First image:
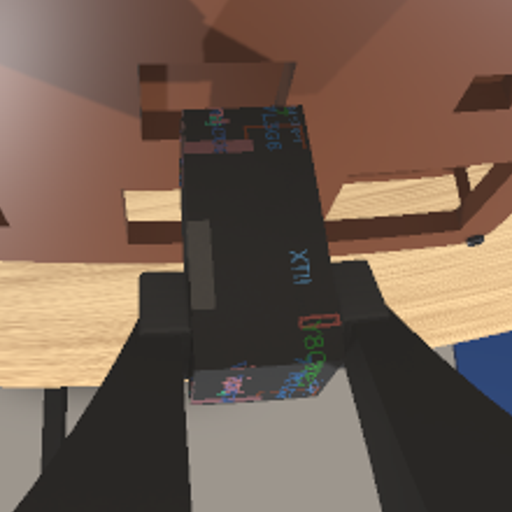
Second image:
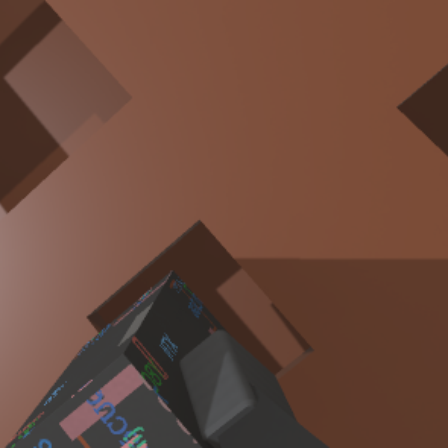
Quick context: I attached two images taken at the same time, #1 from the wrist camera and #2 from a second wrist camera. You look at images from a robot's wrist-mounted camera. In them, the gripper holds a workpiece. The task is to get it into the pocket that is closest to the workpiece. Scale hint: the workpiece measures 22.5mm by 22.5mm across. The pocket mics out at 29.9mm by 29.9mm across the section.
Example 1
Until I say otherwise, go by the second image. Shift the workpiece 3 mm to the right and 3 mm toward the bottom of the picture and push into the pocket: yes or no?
No. That move goes the wrong way. Swing the workpiece's tail end 3.9° to the left and 5.8° toward the top of the picture, pivoting on its tip. Shift the workpiece 3 mm to the right and 3 mm toward the top of the picture. Then push it straight in.
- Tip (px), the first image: (237, 142)
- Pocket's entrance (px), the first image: (213, 104)
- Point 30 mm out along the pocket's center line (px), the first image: (221, 244)
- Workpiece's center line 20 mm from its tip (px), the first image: (247, 232)
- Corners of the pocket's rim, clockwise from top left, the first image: (137, 64), (297, 61), (276, 137), (141, 140)
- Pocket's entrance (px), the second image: (194, 333)
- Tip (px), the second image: (169, 359)
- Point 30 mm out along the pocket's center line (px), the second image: (160, 367)
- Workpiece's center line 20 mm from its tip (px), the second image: (153, 399)
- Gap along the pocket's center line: 9 mm
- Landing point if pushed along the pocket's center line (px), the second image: (179, 349)
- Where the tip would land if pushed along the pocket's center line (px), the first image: (234, 102)
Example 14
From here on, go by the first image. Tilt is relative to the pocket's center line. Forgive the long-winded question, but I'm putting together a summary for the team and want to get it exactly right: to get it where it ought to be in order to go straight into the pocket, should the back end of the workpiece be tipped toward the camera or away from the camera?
Away
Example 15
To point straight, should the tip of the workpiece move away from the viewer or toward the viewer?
toward
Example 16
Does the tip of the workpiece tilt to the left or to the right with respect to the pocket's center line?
Left
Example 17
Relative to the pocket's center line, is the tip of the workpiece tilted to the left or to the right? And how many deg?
1.5° left
